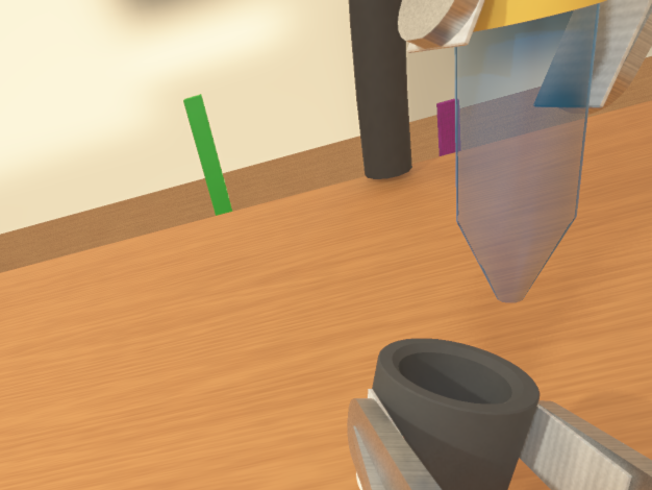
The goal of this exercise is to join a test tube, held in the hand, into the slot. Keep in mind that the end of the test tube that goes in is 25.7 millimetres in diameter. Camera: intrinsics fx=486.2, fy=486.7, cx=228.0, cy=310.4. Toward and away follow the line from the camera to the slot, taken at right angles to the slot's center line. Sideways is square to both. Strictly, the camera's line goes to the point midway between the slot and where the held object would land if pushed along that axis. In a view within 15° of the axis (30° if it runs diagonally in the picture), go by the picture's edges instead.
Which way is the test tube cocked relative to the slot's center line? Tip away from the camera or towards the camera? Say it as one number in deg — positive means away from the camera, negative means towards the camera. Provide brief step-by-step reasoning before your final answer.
If it were straight, the test tube would be seen about 74° from end-on
It's seen about 60° from end-on
Its rear end leans 74 - 60 = 14° towards the camera, so its tip points away from the camera
=> 14
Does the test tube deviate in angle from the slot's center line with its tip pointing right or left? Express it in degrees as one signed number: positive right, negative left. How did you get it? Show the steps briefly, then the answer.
Tip at (509, 297)
50 mm back along its center line: (518, 100)
If it were straight, that would be at (569, 93)
The difference has a component of 48.2 px left
At about 5.12 px/mm, that's 48.2 / 5.12 = 9.4 mm
Its rear end leans asin(9.4 / 50) = 11° that way, so its tip points right
=> 11
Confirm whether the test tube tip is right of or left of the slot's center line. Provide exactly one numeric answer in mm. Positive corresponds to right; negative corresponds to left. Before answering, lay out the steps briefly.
Tip at (509, 297), slot at (455, 370)
Gap along the axis ≈ 16.4 mm
Pushed straight in, it lands at (493, 351)
Its miss has a component of 32.4 px right
Scale that way ≈ 4.16 px/mm
Offset = 32.4 / 4.16 = 7.8 mm
=> 7.8
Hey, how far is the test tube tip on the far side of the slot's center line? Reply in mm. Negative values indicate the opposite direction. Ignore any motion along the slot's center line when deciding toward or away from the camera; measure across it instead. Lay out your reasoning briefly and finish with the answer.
Tip at (509, 297), slot at (455, 370)
Gap along the axis ≈ 16.4 mm
Pushed straight in, it lands at (493, 351)
Its miss has a component of 27.8 px away from the camera
Scale that way ≈ 1.48 px/mm
Offset = 27.8 / 1.48 = 18.8 mm
=> 18.8
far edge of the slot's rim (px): (461, 350)
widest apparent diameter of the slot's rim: 117 px
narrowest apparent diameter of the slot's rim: 45 px
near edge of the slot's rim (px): (446, 393)
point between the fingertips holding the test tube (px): (504, 79)
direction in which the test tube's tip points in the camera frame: [0.23, 0.86, 0.46]
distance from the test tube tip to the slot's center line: 20.3 mm
